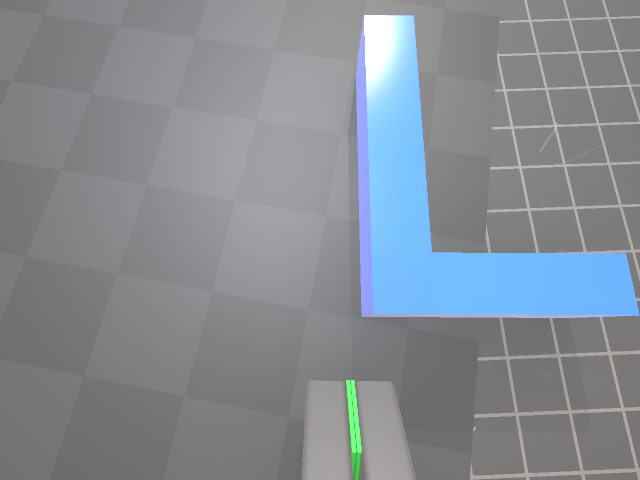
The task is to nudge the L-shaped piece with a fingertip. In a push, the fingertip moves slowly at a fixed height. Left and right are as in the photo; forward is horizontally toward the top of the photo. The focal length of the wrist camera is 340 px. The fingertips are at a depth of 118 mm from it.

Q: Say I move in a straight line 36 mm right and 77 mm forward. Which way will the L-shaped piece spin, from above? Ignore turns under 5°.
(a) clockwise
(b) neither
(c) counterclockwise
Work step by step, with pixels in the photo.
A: The push goes from [349, 401] to [435, 193].
In the photo, it goes mostly up.
The center of mass is at [426, 208].
The push's line passes through the center of mass.
Pushing up, through the center of mass, slides it with almost no turn.
Answer: b
